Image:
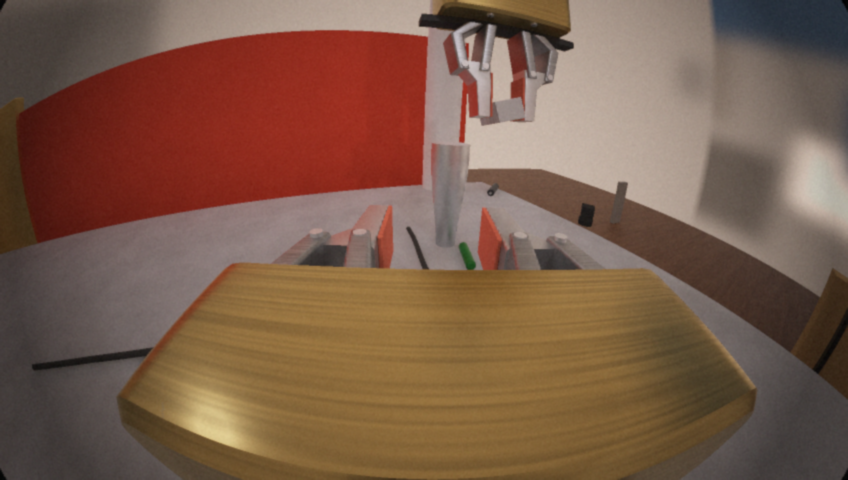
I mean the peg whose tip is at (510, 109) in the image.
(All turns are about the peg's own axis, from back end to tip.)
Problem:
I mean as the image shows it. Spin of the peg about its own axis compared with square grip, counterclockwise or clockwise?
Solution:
counterclockwise

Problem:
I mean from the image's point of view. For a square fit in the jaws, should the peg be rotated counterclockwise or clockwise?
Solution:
clockwise

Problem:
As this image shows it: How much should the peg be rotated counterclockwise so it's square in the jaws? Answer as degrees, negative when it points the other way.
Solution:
-16

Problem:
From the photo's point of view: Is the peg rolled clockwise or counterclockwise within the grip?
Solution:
counterclockwise
